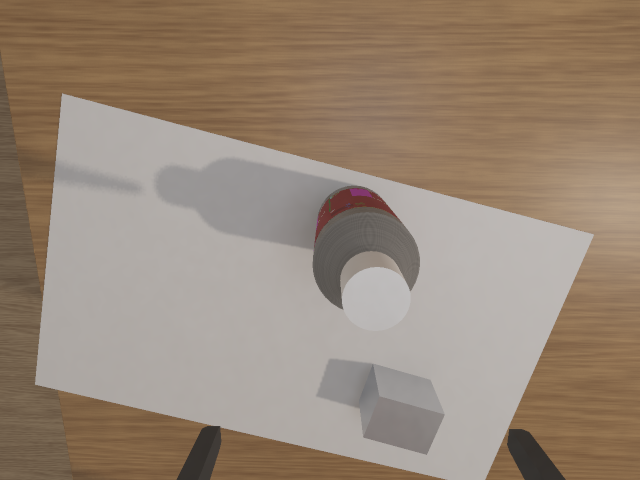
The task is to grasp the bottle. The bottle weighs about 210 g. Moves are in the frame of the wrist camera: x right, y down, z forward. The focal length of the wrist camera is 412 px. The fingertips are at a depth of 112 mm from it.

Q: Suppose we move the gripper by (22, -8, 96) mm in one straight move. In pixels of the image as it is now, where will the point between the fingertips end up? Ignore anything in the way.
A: (387, 330)

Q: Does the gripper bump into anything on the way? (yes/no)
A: no
